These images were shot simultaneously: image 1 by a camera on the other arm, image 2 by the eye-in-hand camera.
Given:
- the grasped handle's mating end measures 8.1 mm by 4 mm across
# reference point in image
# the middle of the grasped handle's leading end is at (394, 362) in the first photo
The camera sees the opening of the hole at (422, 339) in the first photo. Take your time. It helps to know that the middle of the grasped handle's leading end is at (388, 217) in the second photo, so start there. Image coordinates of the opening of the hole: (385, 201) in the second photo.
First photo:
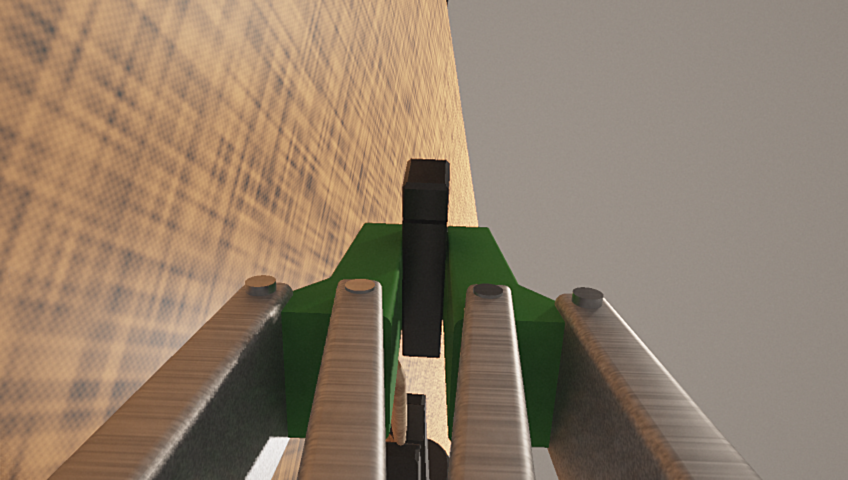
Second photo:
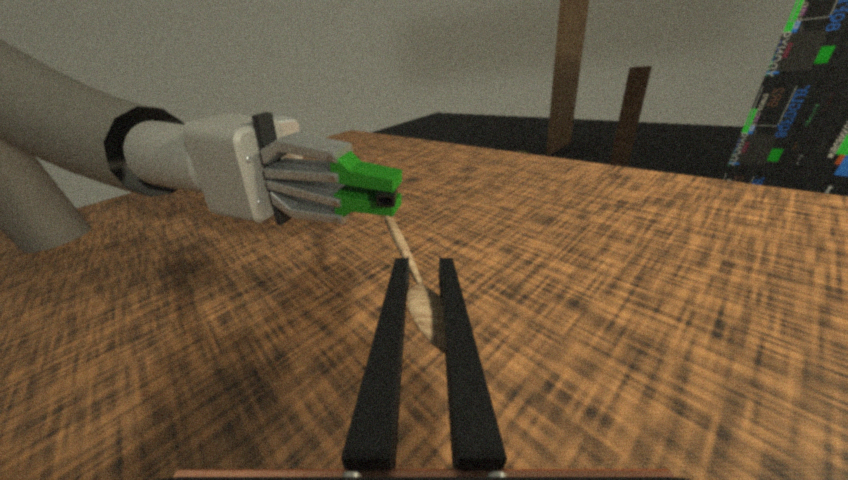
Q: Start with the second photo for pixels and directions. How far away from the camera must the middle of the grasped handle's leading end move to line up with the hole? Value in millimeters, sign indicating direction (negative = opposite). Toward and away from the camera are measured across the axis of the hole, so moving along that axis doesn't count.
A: -6.3
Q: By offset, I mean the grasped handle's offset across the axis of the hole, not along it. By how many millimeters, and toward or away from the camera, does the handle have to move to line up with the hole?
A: 6.3 mm toward the camera.
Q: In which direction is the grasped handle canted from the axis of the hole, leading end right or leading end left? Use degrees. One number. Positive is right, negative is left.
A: -18
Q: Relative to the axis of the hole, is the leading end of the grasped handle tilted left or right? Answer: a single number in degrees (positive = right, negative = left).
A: -18
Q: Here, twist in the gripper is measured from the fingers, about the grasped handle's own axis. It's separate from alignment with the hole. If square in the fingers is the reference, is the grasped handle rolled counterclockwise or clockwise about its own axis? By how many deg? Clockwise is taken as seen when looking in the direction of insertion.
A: clockwise, 32 degrees
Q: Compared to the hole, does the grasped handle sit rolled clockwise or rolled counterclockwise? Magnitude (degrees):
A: clockwise, 30 degrees
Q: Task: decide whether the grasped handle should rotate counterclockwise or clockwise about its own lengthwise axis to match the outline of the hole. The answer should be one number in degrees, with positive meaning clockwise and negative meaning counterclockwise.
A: -30
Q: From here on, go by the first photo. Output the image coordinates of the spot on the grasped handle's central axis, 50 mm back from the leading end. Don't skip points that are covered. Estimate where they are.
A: (398, 430)
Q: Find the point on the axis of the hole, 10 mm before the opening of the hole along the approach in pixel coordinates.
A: (421, 369)
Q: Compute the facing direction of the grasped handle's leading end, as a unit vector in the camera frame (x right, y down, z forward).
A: [0.02, -0.63, -0.78]
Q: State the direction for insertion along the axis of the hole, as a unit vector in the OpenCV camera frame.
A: [0.02, -0.85, -0.53]
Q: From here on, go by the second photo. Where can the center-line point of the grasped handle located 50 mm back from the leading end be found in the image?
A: (408, 260)
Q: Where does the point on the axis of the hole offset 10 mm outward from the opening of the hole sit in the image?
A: (384, 207)
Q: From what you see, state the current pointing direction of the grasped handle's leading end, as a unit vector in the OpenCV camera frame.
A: [-0.32, -0.53, 0.79]
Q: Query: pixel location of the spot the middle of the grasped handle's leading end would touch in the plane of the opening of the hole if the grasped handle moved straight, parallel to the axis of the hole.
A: (389, 210)
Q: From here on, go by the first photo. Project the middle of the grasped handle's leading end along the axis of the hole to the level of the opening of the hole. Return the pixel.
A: (394, 329)
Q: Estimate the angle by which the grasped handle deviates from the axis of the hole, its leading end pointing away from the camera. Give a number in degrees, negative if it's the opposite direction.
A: -19
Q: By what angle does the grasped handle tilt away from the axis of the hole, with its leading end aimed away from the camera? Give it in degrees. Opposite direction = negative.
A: -19
